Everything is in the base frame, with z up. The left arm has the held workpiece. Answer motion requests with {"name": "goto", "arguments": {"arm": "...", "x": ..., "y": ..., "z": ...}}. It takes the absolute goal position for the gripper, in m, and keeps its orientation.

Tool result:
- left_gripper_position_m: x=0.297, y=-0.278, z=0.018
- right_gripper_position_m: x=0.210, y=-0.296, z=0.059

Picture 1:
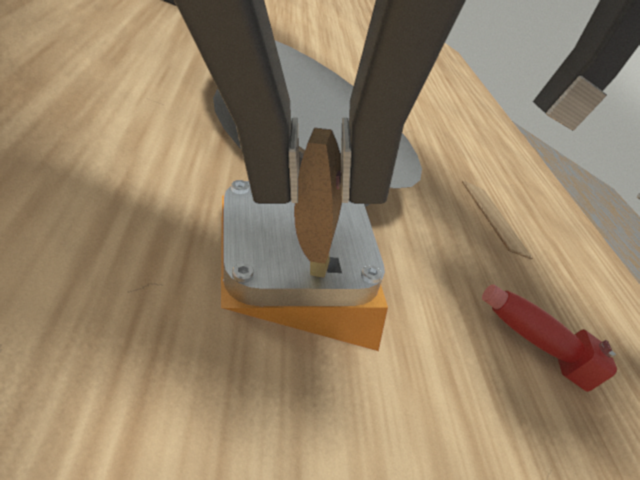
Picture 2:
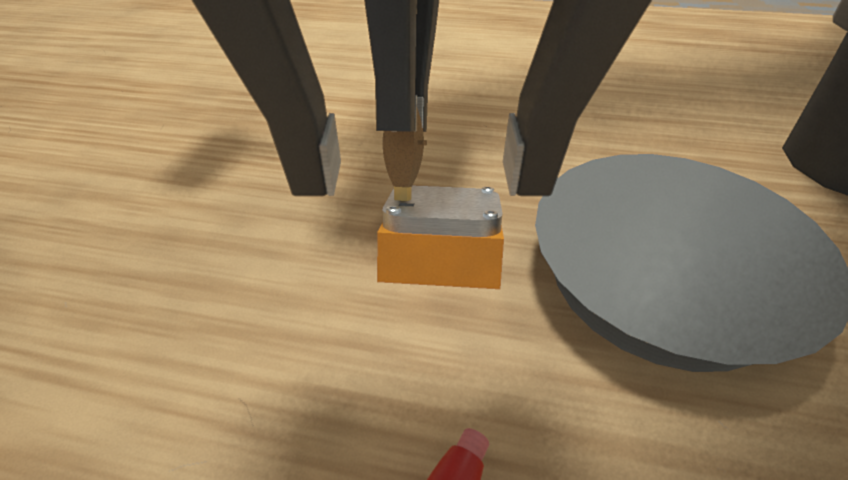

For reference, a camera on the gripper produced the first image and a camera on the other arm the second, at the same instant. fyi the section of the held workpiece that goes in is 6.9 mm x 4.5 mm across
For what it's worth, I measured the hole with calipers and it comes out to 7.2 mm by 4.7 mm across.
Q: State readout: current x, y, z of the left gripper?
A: x=0.297, y=-0.278, z=0.018
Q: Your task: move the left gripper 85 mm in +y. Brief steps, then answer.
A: Now at x=0.297, y=-0.278, z=0.018
Move by x=0.000, y=0.085, z=0.000
x: 0.297 + 0.000 = 0.297
y: -0.278 + 0.085 = -0.193
z: 0.018 + 0.000 = 0.018
So: {"name": "goto", "arguments": {"arm": "left", "x": 0.297, "y": -0.193, "z": 0.018}}
